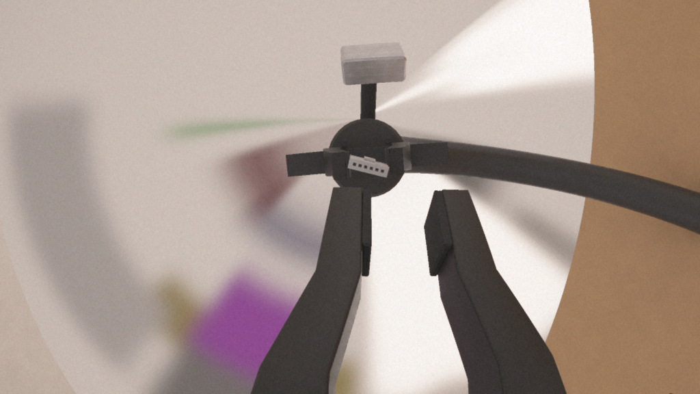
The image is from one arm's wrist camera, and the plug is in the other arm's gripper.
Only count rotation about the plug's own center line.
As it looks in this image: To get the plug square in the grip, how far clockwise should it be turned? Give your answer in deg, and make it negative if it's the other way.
-19
